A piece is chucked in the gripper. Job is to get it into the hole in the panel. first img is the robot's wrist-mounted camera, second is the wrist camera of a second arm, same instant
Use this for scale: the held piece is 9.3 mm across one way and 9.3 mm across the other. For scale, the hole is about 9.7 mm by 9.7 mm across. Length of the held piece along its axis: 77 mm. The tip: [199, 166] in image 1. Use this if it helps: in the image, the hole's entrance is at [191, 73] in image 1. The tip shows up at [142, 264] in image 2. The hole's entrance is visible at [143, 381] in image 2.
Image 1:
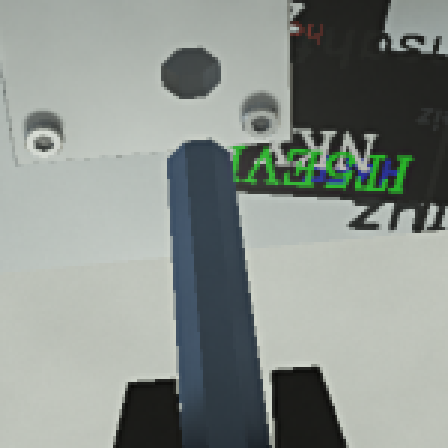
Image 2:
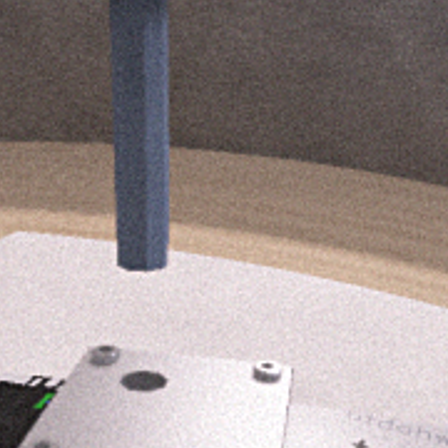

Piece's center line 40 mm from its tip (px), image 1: [219, 374]
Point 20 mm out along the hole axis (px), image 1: [197, 143]
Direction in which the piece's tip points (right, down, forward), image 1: [-0.11, -0.45, 0.89]
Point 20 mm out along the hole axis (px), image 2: [143, 291]
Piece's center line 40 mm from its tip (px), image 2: [139, 59]
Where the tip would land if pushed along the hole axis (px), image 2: [143, 380]
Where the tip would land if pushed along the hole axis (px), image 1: [191, 73]
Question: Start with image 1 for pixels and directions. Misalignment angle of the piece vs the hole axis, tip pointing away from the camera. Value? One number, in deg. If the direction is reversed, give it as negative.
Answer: 0.0
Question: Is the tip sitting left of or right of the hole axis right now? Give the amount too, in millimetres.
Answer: 0 mm
